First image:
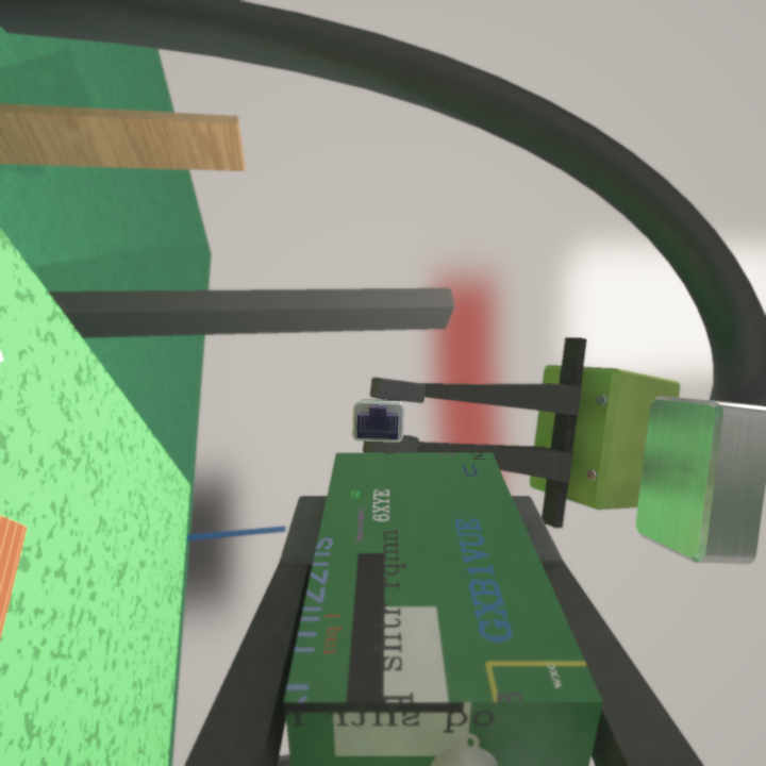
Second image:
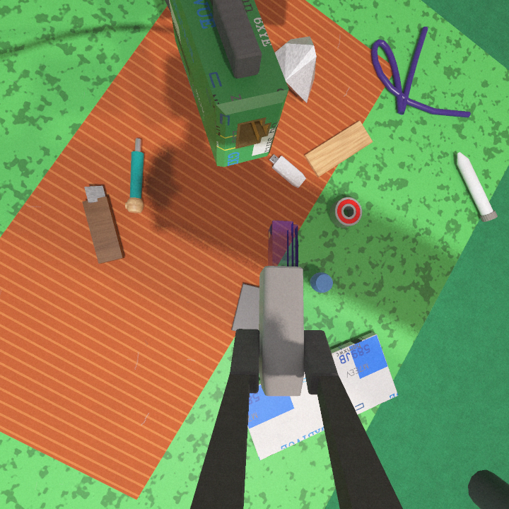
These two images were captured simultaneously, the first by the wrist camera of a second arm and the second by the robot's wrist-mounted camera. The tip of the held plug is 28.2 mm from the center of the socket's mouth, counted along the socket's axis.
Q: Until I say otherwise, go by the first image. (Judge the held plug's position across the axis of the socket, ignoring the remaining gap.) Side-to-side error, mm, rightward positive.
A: -11.1 mm
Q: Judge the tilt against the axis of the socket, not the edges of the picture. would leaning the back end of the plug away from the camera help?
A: no
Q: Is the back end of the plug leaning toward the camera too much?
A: No
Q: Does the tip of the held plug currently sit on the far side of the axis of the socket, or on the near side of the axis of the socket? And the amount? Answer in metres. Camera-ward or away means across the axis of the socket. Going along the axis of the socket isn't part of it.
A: 0.0031 m to the near side
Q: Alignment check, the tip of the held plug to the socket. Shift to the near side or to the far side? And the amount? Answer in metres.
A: 0.0031 m to the far side
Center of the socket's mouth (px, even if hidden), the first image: [424, 489]
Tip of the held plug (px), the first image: [377, 427]
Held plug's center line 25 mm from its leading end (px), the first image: [378, 419]
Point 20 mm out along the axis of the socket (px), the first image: [419, 448]
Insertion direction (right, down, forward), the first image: [0.00, 0.34, -0.94]
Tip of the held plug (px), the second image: [280, 225]
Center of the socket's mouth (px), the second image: [249, 134]
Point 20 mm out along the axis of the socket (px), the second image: [270, 191]
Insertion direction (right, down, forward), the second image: [-0.32, -0.94, 0.16]
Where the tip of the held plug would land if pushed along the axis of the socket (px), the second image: [253, 150]
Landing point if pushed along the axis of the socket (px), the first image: [375, 480]
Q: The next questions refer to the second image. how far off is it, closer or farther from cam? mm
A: farther, 11.5 mm
